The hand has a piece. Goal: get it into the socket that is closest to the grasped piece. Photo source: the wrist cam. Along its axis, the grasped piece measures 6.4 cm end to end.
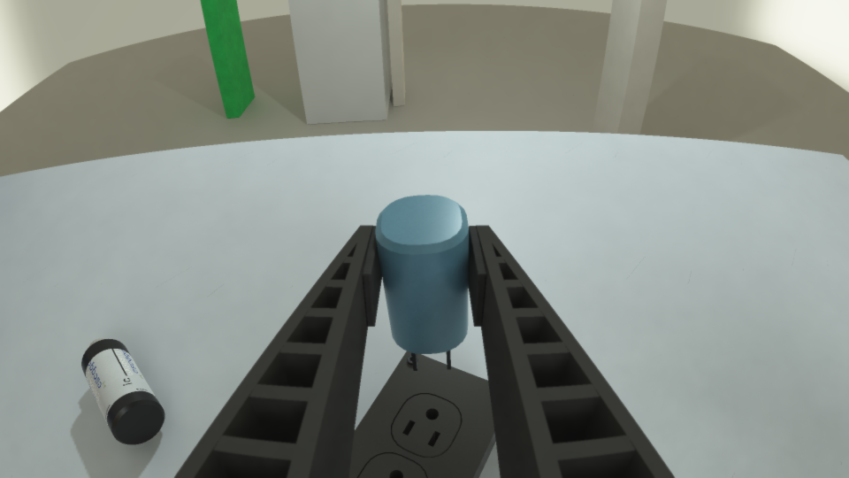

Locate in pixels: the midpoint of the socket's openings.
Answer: (426, 424)
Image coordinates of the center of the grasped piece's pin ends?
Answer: (431, 354)
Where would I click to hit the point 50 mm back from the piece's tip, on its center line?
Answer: (424, 254)
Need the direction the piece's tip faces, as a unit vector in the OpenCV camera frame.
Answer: [0.06, 0.80, 0.60]
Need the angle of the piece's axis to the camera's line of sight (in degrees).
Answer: 38°
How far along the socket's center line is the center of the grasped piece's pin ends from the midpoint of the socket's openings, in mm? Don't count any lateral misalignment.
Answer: 43.2 mm
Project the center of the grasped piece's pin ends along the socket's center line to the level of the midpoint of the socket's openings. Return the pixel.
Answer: (432, 404)
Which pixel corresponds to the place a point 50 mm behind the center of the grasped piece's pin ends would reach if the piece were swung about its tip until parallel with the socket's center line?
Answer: (430, 262)
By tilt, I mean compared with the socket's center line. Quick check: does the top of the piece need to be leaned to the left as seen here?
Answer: No.
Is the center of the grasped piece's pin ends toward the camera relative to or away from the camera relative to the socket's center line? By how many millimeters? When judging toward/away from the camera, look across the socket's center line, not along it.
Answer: Away, 10.3 mm
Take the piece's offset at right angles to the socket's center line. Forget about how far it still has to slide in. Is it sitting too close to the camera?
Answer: No
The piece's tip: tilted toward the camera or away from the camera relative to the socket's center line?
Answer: Toward
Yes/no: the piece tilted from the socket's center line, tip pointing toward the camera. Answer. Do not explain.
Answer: Yes
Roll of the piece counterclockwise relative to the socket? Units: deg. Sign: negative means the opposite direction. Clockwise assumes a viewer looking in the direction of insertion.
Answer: +27
